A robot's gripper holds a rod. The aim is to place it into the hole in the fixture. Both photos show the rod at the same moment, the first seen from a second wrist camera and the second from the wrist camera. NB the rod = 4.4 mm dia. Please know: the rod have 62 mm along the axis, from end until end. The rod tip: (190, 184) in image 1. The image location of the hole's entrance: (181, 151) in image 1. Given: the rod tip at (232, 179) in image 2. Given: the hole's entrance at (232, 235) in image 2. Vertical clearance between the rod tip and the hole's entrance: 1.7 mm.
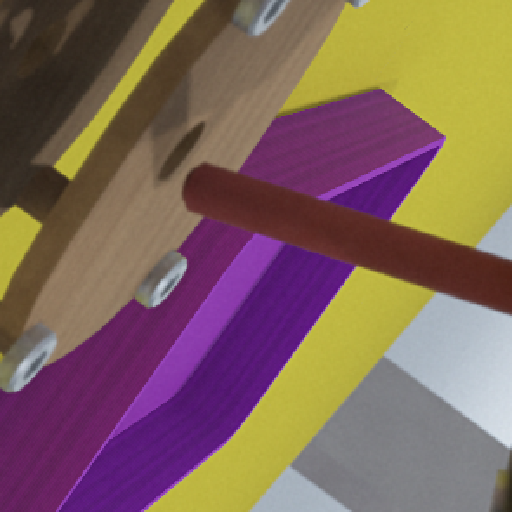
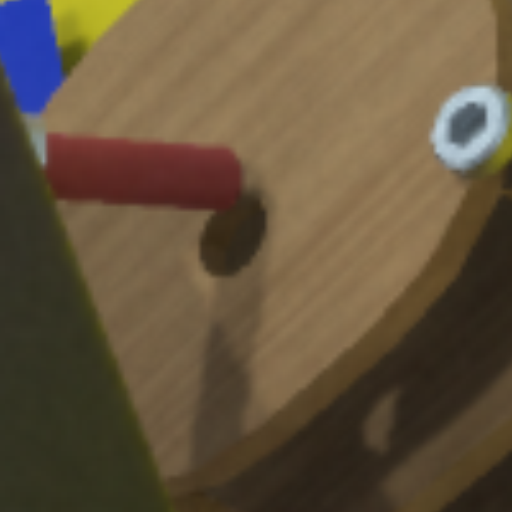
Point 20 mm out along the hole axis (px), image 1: (378, 296)
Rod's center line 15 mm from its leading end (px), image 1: (355, 237)
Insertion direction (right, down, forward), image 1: [-0.80, -0.60, -0.03]
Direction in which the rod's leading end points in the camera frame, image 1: [-0.94, -0.29, 0.15]
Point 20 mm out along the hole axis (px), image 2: (12, 115)
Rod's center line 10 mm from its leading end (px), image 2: (101, 170)
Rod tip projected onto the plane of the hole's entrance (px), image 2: (250, 189)
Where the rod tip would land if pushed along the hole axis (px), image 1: (173, 172)
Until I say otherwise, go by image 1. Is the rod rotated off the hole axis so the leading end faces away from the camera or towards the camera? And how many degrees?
13° away
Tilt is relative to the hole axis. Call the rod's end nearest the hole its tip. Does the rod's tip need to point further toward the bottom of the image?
No
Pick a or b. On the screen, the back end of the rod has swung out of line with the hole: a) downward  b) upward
b
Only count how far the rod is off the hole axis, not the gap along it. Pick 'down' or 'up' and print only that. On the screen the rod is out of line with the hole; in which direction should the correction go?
up
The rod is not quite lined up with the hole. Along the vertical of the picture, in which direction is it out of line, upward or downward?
Downward
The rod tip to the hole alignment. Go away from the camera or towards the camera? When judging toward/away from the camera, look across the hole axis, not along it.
Towards
